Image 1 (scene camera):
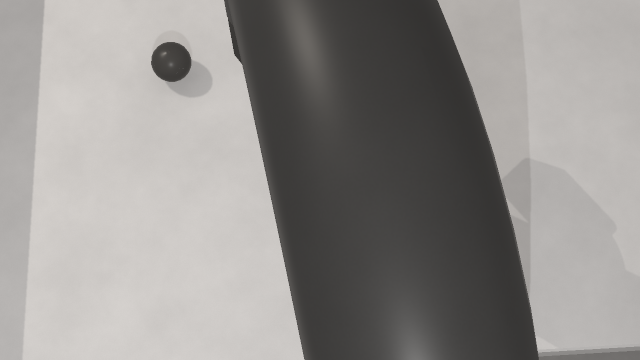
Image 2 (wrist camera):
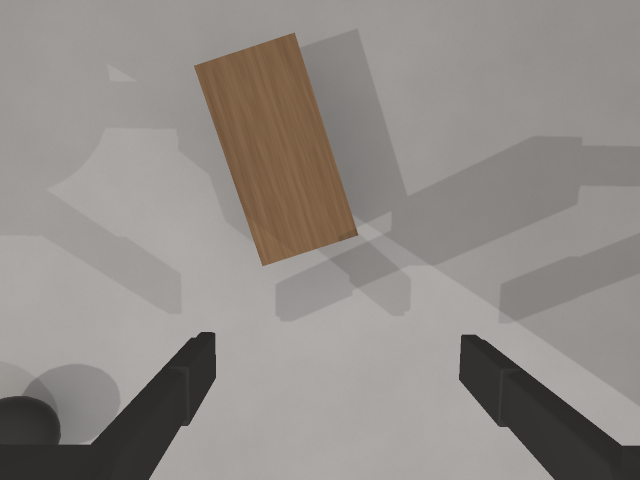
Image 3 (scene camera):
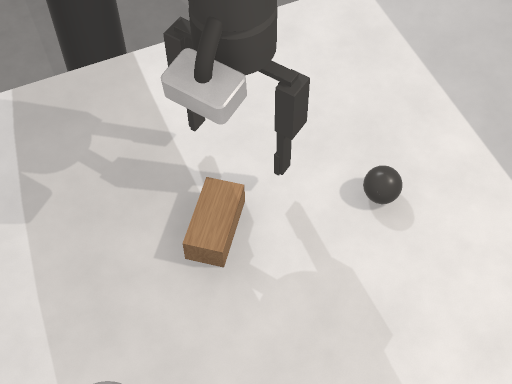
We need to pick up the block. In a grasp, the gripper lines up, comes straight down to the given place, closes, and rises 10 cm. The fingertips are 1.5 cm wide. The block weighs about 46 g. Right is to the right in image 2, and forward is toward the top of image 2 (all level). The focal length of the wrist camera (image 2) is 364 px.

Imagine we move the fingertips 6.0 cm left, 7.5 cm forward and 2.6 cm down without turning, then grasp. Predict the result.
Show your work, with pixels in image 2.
Open fingertips: (82, 156) and (298, 160)
Their height above the table: 0.5 cm
Way in: a finger hits the block at (298, 175).
Answer: A finger hits the block on the way in.

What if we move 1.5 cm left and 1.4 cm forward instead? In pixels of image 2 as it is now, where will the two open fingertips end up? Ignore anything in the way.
(172, 317) and (419, 319)

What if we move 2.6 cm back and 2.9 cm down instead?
(234, 384) and (432, 385)

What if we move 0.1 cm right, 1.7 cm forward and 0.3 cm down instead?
(219, 307) and (460, 309)

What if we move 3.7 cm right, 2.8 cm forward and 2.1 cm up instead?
(317, 292) and (608, 295)

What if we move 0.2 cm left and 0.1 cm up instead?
(208, 356) and (454, 358)
